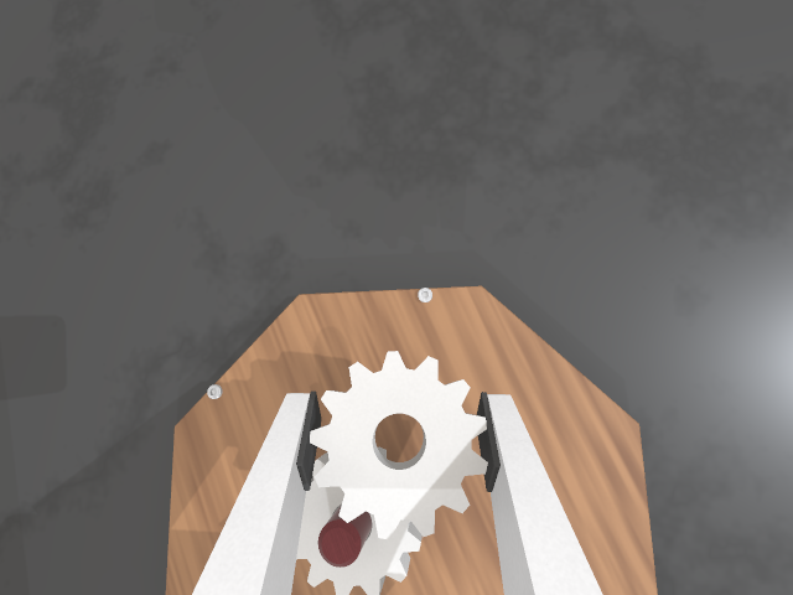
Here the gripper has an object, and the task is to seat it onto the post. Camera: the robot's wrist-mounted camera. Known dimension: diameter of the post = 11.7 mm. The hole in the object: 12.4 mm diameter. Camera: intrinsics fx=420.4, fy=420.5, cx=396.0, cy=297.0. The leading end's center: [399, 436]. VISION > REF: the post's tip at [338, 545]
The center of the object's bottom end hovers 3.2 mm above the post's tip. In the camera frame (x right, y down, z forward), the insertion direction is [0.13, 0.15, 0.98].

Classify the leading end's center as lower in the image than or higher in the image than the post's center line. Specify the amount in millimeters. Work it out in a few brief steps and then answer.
Leading end at [399, 436], post at [338, 545]
Gap along the axis ≈ 3.2 mm
Pushed straight on, it lands at [400, 434]
Its miss has a component of 113.6 px up in the image
Scale that way ≈ 4.05 px/mm
Offset = 113.6 / 4.05 = 28.0 mm
=> Higher, 28.0 mm
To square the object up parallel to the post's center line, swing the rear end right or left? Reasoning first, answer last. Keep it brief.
Leading end at [399, 436]
10 mm back along its center line: [399, 440]
If it were straight, that would be at [393, 444]
The difference has a component of 5.3 px right
At about 4.26 px/mm, that's 5.3 / 4.26 = 1.2 mm
Its rear end leans asin(1.2 / 10) = 7° that way, so its leading end points left
=> Left
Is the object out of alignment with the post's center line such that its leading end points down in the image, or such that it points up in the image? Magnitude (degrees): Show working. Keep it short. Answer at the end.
Leading end at [399, 436]
10 mm back along its center line: [399, 440]
If it were straight, that would be at [393, 444]
The difference has a component of 3.6 px up in the image
At about 4.47 px/mm, that's 3.6 / 4.47 = 0.8 mm
Its rear end leans asin(0.8 / 10) = 5° that way, so its leading end points down in the image
=> Down, 5°
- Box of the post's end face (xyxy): [321, 527, 354, 563]
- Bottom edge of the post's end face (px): [337, 563]
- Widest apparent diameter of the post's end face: 36 px
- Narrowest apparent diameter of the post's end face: 33 px
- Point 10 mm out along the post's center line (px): [326, 564]
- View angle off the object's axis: 5°
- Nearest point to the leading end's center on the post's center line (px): [334, 551]
